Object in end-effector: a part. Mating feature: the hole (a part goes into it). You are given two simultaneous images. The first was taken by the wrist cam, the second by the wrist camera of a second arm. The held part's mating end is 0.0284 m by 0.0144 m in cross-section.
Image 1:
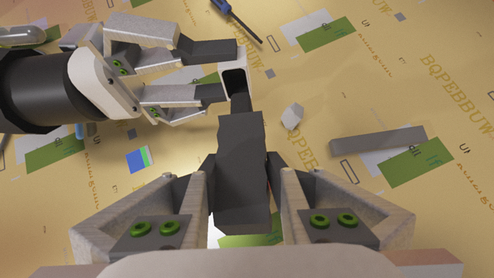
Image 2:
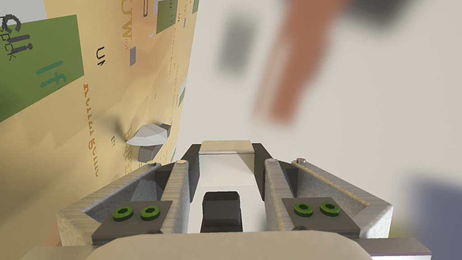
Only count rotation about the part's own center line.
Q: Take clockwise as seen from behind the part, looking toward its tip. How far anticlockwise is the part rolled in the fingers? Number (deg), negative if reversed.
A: 8

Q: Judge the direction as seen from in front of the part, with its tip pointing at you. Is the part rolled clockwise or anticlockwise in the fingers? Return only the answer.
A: Clockwise
